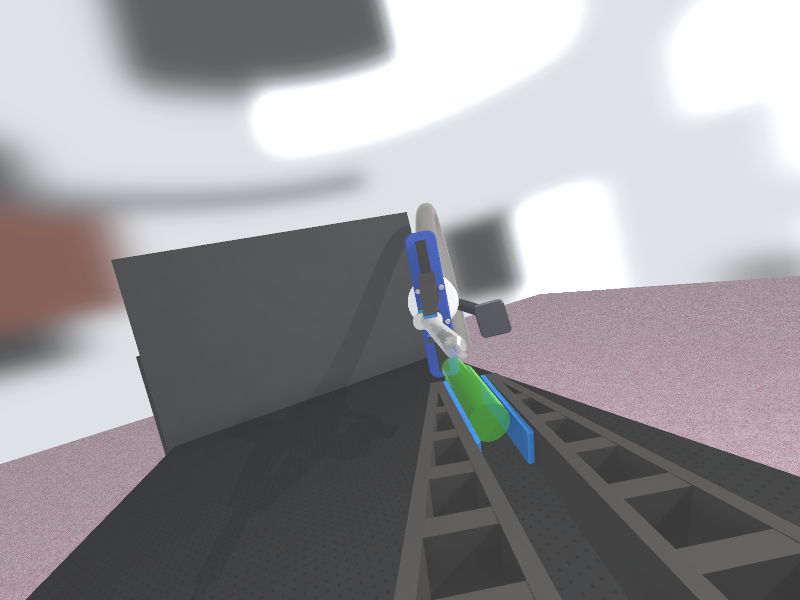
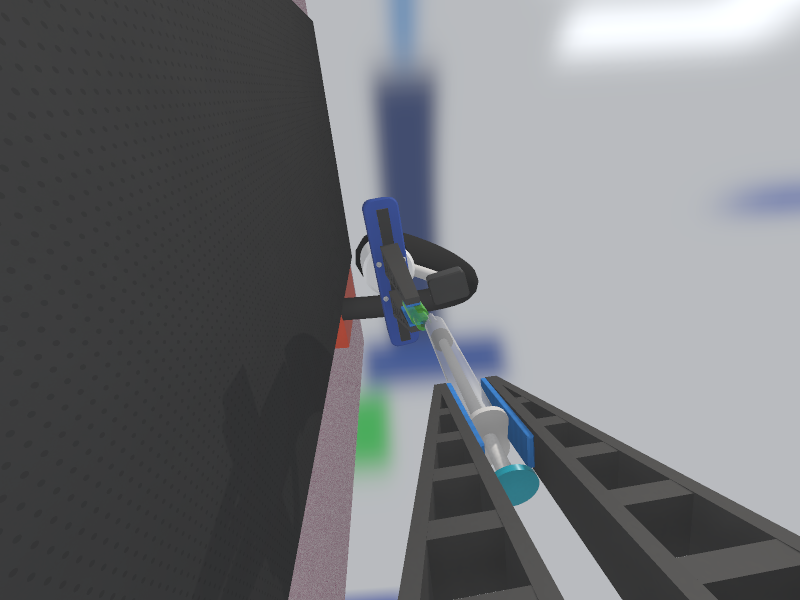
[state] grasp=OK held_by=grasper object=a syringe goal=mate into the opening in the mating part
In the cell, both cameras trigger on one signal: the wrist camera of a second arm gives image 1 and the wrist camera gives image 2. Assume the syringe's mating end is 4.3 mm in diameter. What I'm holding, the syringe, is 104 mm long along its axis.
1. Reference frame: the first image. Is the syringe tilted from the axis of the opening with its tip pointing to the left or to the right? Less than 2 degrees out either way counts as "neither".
neither

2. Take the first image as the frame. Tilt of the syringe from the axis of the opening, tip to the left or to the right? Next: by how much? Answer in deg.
left, 1 degree

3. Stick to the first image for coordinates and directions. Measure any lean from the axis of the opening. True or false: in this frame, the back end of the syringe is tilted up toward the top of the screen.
False

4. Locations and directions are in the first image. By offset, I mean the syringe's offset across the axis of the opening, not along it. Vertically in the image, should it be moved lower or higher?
Lower

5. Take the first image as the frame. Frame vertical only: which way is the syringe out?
Toward the top
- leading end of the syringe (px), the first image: (463,354)
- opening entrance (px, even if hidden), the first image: (452,367)
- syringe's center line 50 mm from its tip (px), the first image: (438,331)
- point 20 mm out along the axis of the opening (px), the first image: (441,350)
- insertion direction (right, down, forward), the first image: [0.09, 0.17, -0.98]
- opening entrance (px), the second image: (424,323)
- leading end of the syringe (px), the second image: (430,315)
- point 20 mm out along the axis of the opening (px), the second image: (433,339)
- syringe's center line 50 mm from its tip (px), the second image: (453,363)
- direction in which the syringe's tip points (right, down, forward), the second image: [-0.10, -0.36, 0.93]
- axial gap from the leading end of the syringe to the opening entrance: 2.1 mm
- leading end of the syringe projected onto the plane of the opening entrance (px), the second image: (429,314)
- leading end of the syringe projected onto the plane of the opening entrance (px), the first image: (464,356)

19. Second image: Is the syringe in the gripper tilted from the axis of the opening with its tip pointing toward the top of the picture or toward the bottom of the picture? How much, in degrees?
up, 1 degree
